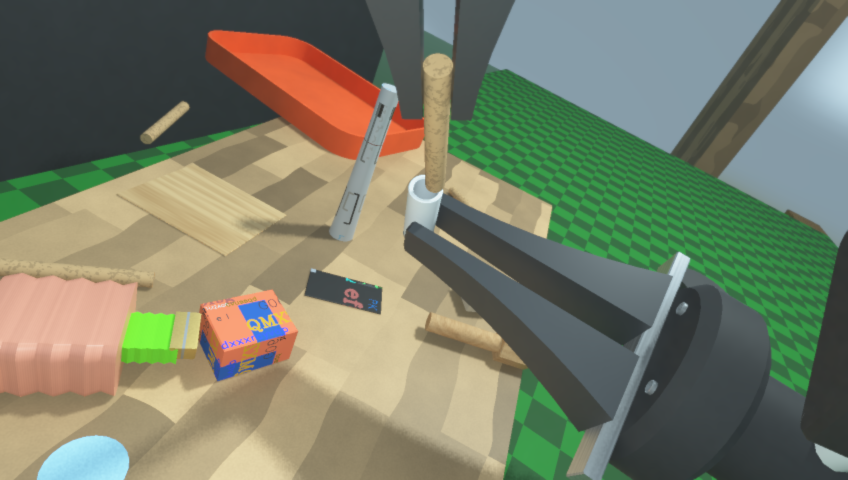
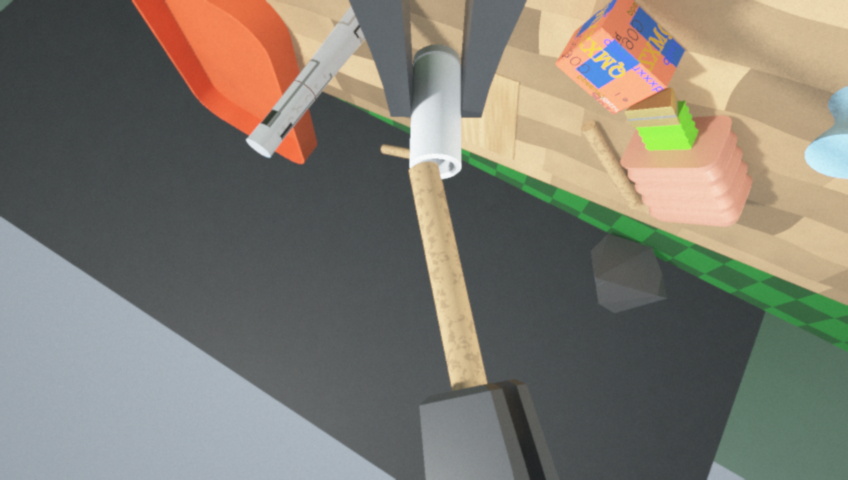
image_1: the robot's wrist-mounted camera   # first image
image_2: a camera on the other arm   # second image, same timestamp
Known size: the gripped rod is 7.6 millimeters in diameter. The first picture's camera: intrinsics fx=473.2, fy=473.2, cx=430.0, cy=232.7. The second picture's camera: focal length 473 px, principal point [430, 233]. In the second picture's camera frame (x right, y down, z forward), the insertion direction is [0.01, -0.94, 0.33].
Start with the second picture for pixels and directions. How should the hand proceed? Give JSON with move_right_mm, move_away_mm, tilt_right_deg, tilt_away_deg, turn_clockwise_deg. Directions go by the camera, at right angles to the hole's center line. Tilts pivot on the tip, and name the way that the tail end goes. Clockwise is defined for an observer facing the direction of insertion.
{"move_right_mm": 2.9, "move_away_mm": 2.1, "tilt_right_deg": -12, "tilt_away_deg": 1, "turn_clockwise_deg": 0}

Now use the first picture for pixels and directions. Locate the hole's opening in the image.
[425, 188]

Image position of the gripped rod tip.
[435, 183]

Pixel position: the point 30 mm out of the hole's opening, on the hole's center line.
[435, 133]

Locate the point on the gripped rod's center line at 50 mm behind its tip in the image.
[437, 102]

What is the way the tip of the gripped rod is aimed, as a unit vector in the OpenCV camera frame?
[0.00, 0.36, 0.93]

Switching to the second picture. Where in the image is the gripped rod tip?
[423, 168]

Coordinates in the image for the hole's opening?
[435, 168]

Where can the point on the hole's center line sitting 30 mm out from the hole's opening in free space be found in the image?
[434, 282]

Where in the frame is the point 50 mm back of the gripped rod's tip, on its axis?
[466, 371]

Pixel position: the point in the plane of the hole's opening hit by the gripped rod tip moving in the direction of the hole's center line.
[424, 164]

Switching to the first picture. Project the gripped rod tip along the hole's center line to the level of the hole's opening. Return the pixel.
[434, 186]

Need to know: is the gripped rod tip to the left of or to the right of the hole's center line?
Right
